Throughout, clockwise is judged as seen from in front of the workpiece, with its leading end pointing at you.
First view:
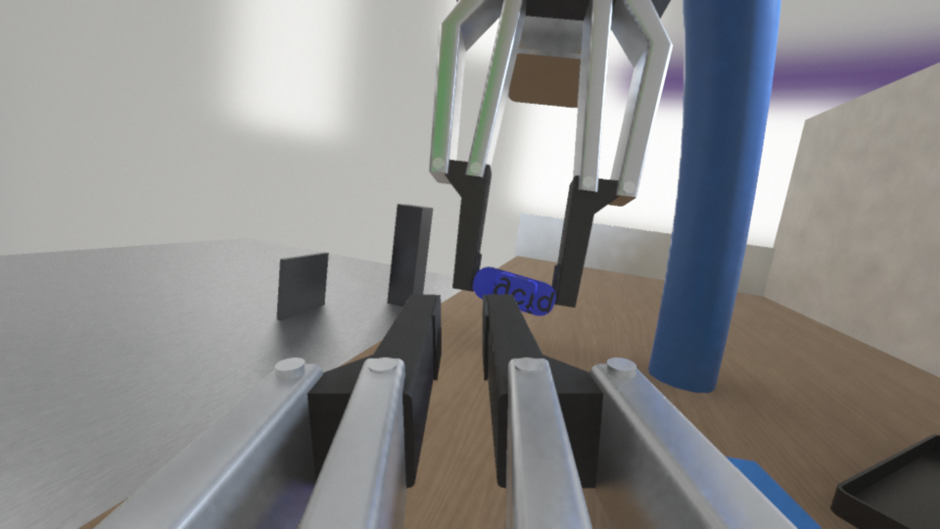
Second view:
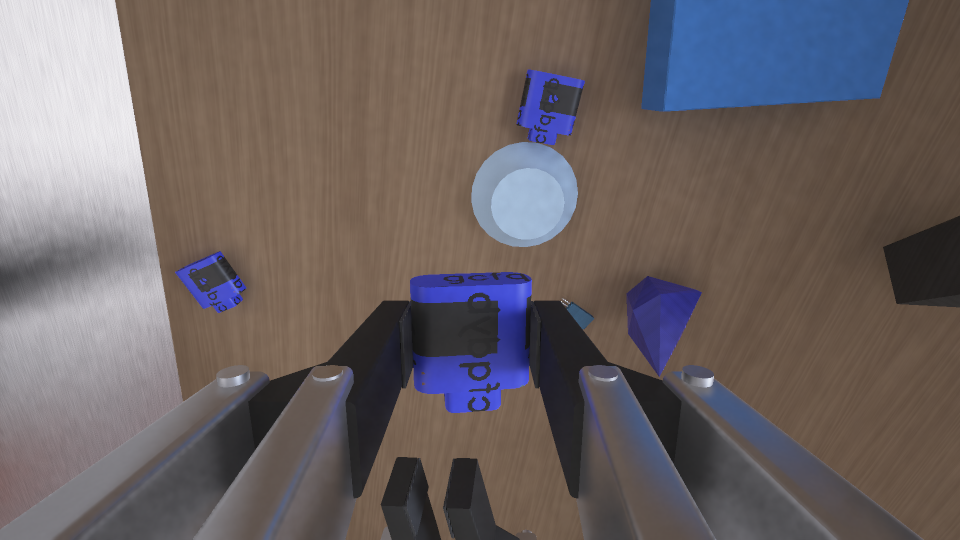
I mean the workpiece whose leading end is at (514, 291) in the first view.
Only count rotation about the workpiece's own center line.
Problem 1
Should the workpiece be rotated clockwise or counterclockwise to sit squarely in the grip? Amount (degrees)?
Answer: Counterclockwise, 7.8°

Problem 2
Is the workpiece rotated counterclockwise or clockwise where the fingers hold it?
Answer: Clockwise
